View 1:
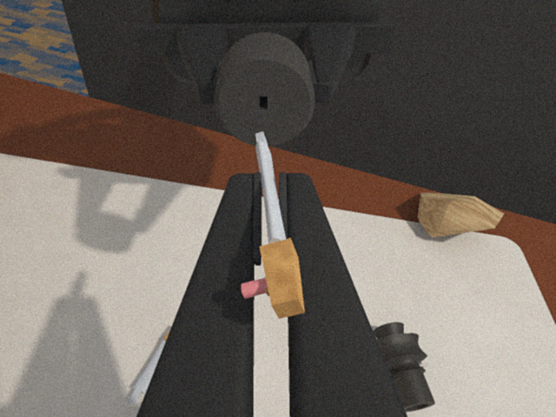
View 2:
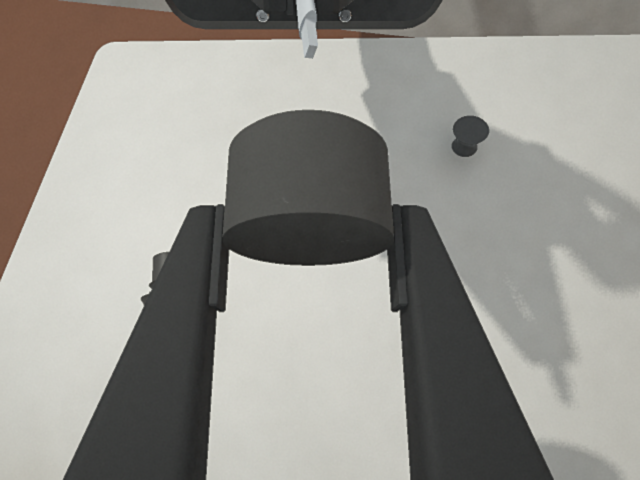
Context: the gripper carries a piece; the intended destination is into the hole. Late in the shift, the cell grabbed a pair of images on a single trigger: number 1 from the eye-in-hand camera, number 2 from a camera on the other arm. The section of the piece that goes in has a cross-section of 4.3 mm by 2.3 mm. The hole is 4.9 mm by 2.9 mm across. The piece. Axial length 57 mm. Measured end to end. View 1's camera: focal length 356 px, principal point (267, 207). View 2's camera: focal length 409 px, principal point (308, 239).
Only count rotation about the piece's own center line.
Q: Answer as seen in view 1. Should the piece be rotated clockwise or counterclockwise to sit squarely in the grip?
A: Clockwise
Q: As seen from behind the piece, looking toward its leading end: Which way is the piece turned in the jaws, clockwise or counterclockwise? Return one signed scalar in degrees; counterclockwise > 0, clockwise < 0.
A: 16
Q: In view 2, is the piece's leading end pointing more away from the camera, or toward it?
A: Toward
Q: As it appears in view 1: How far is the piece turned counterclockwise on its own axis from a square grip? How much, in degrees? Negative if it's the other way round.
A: 16
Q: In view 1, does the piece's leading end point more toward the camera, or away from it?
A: Away
